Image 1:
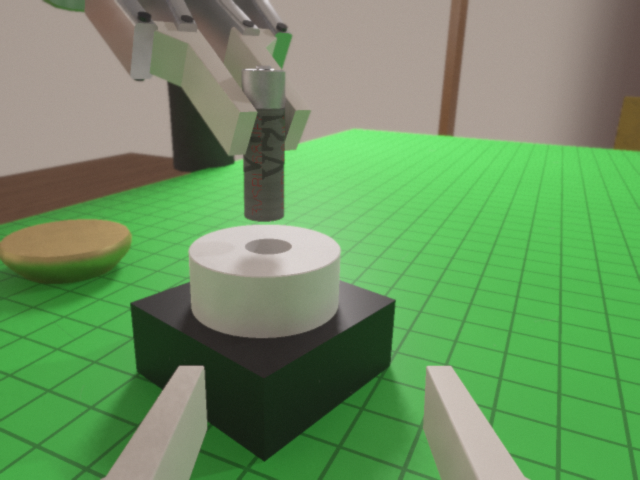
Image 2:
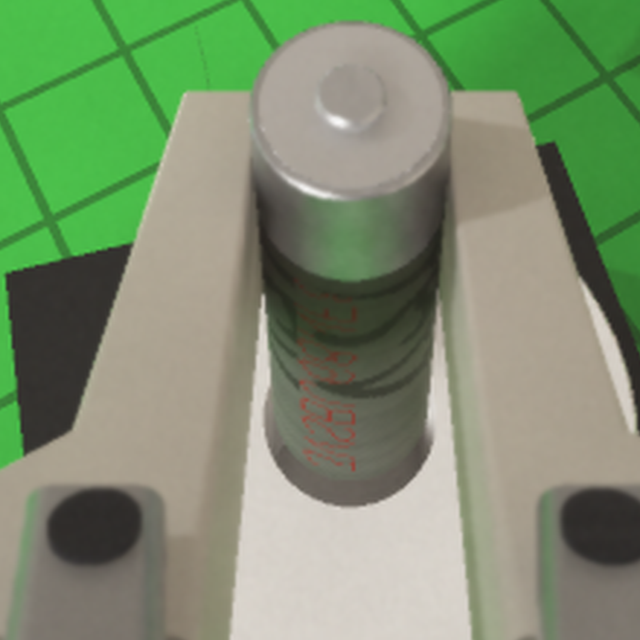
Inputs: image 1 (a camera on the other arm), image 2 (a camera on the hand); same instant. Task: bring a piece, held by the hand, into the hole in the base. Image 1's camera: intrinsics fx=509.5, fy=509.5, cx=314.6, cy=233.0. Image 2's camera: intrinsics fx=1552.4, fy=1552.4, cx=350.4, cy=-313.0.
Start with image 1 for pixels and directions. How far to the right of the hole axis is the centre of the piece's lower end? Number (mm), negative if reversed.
-1.5
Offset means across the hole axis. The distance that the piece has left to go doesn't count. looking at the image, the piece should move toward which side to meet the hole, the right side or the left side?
the right side
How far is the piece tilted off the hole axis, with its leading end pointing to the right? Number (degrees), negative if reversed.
0
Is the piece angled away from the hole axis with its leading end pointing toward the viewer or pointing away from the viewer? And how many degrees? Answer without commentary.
0°
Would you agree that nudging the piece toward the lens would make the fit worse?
No
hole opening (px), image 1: [268, 246]
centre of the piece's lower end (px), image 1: [264, 216]
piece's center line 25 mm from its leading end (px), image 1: [263, 146]
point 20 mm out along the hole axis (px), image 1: [268, 191]
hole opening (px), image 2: [350, 414]
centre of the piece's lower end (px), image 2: [350, 400]
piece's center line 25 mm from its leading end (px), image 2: [350, 271]
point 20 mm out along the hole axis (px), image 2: [349, 322]
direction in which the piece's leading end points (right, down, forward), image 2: [0.00, 0.73, 0.68]
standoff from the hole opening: 10.3 mm
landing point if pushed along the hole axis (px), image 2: [350, 444]
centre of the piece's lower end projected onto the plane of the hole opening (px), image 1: [264, 243]
